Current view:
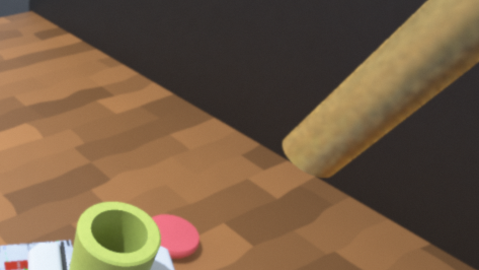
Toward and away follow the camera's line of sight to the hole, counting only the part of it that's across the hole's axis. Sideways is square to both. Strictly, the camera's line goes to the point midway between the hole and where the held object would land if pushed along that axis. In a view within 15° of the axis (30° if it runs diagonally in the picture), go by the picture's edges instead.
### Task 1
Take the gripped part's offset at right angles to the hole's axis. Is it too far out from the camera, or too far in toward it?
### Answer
Too far out from the camera, 19.3 mm.
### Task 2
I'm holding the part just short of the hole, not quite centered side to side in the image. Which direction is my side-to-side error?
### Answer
Rightward.
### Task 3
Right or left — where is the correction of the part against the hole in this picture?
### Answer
Left
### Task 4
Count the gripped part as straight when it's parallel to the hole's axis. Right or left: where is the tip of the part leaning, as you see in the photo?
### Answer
left
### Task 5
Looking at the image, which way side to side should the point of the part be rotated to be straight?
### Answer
Right
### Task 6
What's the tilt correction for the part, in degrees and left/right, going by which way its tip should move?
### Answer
14° right
